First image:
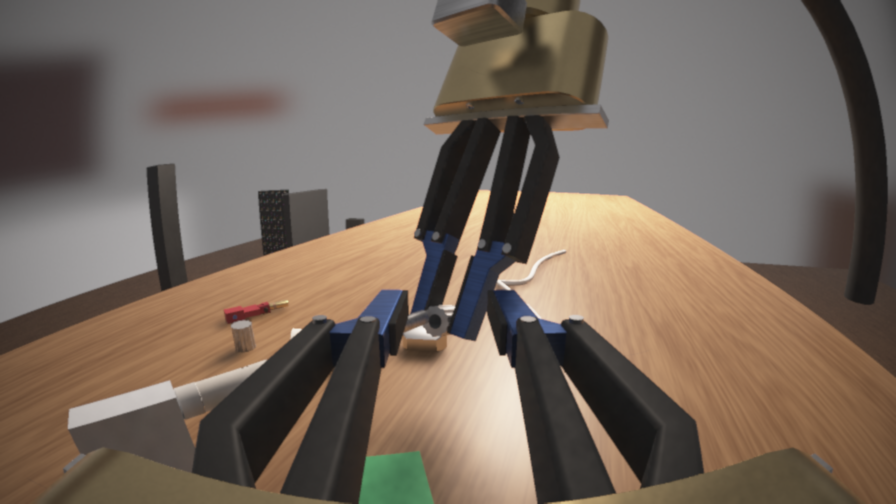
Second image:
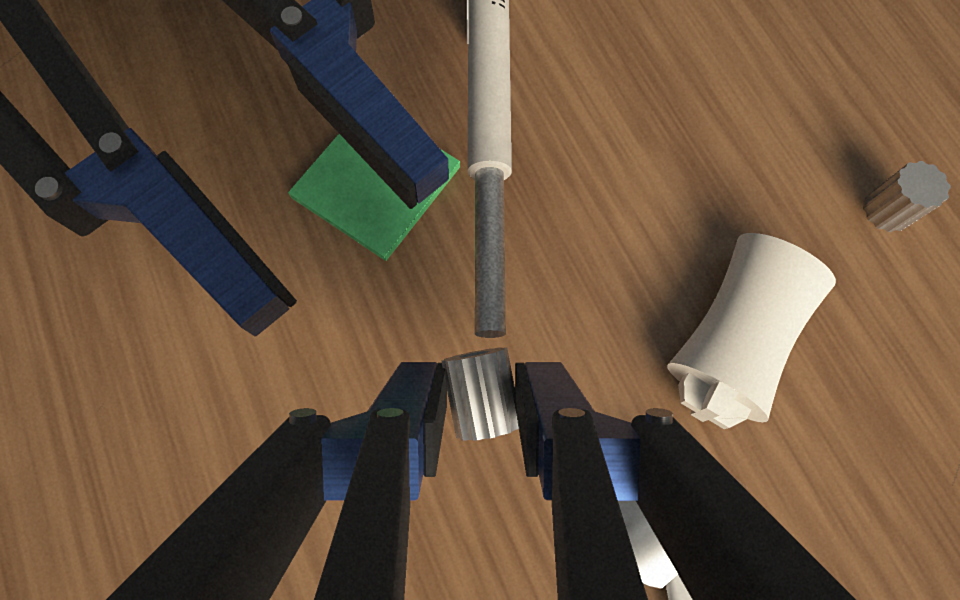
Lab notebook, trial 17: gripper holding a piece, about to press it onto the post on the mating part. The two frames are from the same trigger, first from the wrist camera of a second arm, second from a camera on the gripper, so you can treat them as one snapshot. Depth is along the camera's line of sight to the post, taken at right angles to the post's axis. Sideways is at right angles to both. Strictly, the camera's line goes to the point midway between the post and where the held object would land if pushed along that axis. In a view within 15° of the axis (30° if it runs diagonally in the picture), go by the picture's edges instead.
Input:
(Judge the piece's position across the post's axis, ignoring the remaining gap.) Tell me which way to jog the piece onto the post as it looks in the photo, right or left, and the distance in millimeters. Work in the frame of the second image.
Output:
Right, 3.8 millimeters

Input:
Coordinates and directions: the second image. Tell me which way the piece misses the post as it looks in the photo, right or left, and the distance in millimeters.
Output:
Left, 3.8 millimeters

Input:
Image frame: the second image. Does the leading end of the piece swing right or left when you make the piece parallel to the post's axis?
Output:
Right

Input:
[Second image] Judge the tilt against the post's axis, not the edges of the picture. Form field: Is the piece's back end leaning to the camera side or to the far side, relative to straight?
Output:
The back end leans 18° to the far side.

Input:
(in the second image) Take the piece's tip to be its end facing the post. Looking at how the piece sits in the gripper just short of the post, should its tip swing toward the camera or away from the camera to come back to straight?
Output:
Its tip should swing 18° away from the camera.

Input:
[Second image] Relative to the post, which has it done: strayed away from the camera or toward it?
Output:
away
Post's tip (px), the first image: (423, 317)
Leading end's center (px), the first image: (434, 321)
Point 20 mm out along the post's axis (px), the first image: (450, 306)
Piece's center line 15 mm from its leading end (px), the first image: (449, 320)
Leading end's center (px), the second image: (474, 354)
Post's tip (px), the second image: (490, 334)
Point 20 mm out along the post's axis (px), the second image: (490, 419)
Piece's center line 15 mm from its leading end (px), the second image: (486, 415)
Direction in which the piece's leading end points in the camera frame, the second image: [-0.19, -0.98, -0.01]
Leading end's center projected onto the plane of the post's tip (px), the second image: (474, 336)
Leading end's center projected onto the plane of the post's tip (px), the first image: (429, 324)
